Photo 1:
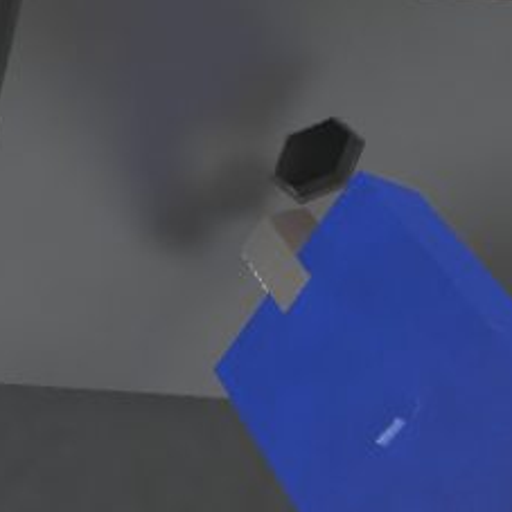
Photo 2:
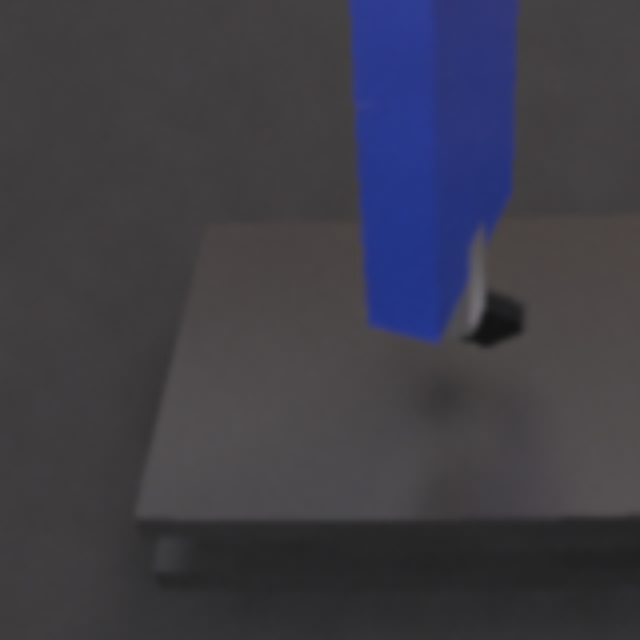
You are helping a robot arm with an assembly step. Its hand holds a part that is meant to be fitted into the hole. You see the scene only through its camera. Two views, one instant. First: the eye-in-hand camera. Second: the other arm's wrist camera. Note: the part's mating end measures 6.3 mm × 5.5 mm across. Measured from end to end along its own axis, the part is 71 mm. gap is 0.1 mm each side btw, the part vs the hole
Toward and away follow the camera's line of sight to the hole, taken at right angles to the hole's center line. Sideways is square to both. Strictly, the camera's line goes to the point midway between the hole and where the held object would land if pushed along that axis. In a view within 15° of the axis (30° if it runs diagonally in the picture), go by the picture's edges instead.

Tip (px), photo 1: (280, 241)
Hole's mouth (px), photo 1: (317, 161)
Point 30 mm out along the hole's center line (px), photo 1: (469, 357)
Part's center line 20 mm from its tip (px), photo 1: (385, 387)
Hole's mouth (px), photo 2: (487, 318)
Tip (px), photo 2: (444, 314)
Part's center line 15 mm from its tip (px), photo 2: (442, 169)
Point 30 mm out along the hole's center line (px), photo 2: (460, 8)
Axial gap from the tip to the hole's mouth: 4.8 mm
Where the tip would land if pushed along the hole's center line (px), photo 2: (449, 358)
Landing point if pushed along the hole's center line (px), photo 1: (261, 213)
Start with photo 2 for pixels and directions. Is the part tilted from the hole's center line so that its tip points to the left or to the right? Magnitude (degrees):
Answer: 4° left
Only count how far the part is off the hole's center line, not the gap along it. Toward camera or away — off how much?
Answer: 4.2 mm toward the camera.
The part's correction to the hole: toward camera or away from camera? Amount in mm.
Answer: Away from camera, 4.2 mm.
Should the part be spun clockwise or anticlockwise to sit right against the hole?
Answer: anticlockwise
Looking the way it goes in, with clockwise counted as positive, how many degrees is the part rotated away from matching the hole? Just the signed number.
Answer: +16
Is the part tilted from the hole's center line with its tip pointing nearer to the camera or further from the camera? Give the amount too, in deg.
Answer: 3° further
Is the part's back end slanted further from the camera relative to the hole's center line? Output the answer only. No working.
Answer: No
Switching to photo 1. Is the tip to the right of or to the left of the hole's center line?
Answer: Left
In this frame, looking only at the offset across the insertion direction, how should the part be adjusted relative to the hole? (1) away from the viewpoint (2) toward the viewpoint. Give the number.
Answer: 2
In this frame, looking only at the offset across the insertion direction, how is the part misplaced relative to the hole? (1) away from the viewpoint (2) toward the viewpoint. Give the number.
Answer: 1
